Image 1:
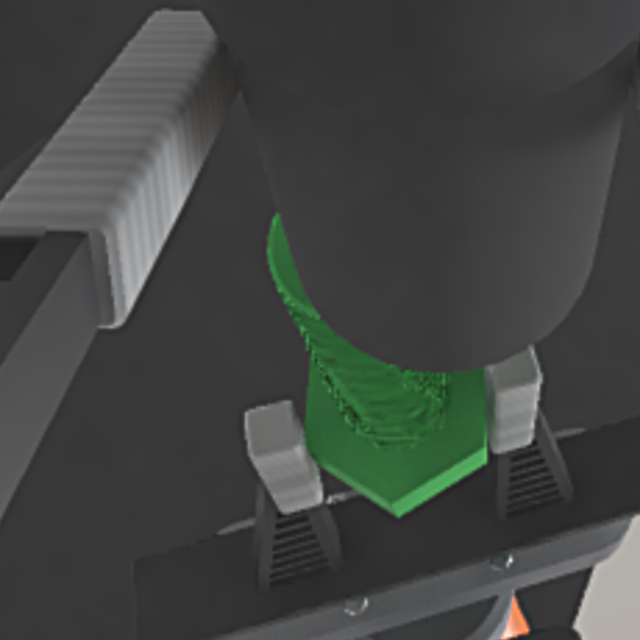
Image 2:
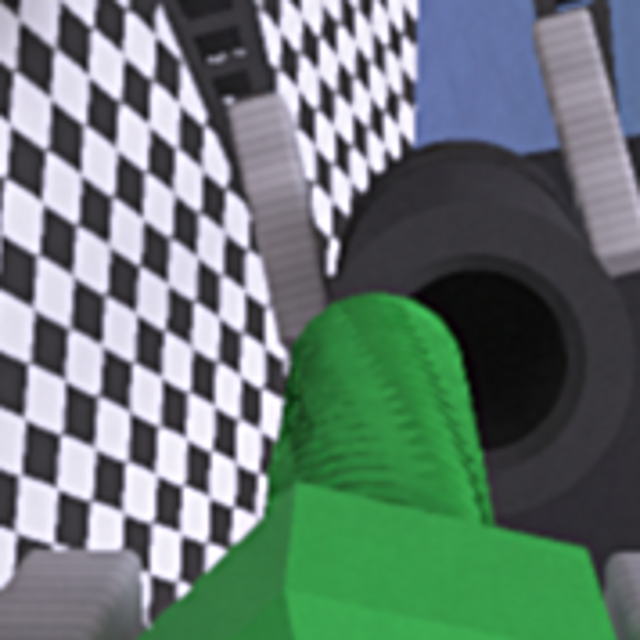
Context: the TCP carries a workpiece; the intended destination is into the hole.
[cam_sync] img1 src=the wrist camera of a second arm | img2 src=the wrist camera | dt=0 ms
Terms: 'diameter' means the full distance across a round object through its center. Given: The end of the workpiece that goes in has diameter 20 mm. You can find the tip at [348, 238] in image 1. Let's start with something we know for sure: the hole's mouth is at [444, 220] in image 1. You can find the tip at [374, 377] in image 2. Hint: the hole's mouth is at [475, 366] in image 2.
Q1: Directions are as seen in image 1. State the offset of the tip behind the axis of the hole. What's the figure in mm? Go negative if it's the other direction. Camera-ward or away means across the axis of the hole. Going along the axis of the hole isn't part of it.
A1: -0.1
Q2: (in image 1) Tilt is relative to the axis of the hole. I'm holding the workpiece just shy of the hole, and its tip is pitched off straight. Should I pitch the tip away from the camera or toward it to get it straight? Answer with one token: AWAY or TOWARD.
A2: AWAY
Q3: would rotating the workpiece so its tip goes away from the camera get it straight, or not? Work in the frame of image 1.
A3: yes
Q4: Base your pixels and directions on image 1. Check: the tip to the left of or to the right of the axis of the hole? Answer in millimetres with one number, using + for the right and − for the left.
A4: -11.4
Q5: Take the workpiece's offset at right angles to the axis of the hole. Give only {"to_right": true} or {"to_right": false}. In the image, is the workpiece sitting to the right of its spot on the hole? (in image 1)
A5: {"to_right": false}
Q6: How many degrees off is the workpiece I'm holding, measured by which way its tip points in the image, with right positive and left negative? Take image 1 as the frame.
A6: -1.8°
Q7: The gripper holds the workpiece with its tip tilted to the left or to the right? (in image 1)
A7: The tip is tilted to the left.
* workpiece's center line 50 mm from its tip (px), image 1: [385, 355]
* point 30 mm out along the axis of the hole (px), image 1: [448, 318]
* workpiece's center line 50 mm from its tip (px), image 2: [378, 572]
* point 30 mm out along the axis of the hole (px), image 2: [486, 440]
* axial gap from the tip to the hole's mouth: 0.9 mm
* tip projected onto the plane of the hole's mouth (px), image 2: [375, 375]
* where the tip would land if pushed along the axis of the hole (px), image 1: [347, 235]
